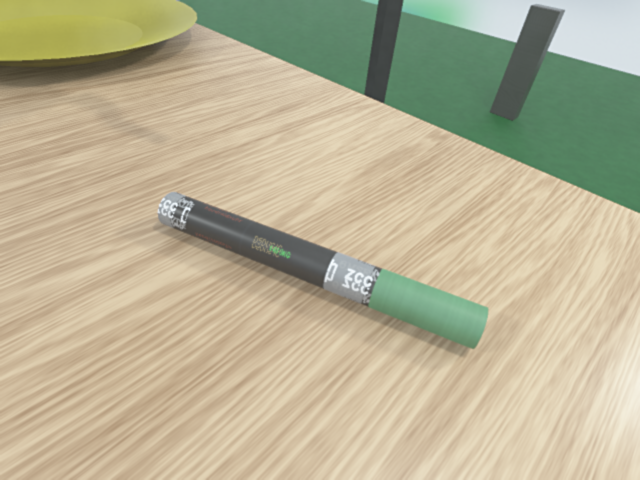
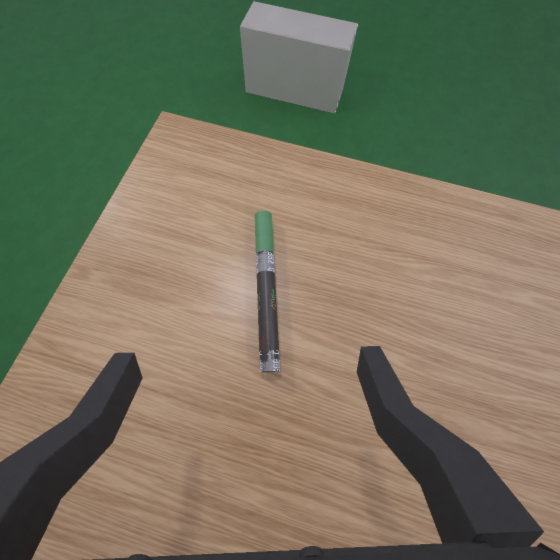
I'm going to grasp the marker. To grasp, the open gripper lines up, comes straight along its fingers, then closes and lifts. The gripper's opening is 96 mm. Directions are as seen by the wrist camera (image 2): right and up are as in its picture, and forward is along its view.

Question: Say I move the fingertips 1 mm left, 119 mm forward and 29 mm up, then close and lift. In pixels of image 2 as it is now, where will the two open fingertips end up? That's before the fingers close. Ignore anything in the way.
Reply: [205, 290] and [320, 288]

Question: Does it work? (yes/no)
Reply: yes

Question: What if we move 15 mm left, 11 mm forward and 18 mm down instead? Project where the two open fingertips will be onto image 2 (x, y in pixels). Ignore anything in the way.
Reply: [118, 396] and [321, 390]

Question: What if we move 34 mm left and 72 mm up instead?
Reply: [59, 199] and [281, 197]

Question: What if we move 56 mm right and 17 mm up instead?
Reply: [267, 326] and [484, 321]

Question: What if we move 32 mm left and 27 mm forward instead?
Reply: [101, 351] and [284, 346]
